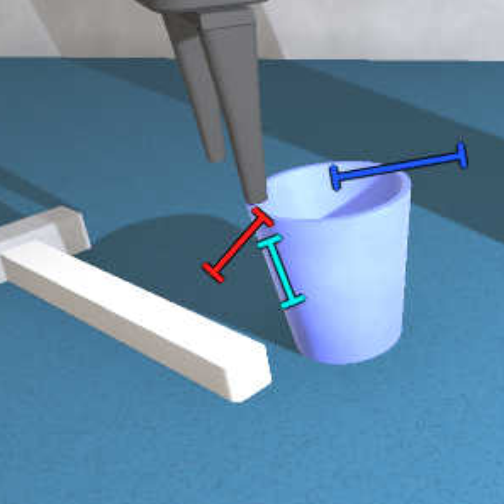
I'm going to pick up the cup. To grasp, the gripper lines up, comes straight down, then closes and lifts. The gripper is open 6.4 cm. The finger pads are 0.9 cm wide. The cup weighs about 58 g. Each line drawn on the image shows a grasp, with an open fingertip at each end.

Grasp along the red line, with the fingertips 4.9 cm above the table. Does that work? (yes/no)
no
